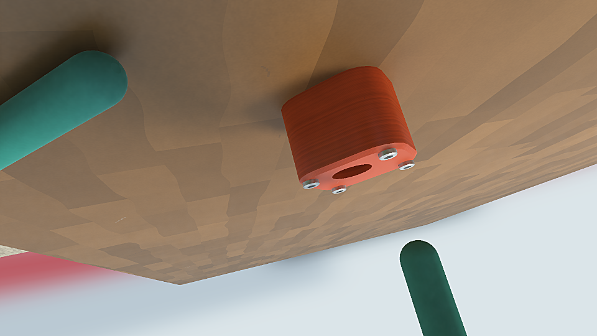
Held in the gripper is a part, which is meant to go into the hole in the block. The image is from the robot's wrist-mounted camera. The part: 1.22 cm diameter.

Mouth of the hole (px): (352, 171)
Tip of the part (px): (413, 241)
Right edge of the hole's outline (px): (372, 165)
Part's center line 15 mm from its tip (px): (428, 288)
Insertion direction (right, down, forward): [-0.24, -0.93, 0.28]
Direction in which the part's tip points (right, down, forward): [-0.23, -0.92, 0.32]
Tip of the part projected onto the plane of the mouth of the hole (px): (388, 166)
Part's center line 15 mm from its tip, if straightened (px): (428, 288)
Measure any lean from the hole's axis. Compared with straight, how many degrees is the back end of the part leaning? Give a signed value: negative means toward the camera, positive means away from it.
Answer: -3°
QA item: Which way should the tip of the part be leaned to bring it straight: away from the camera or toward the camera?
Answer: The tip should be leaned 3° toward the camera.
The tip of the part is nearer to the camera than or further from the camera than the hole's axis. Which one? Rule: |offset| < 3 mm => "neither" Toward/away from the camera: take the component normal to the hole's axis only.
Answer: Further
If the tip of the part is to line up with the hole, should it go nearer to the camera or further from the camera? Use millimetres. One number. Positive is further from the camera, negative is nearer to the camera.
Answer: -8.0
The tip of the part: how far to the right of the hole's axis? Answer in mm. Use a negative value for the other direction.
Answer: 12.0
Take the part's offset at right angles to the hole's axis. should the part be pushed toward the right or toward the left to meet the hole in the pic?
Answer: toward the left
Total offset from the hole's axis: 14.5 mm
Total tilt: 3°
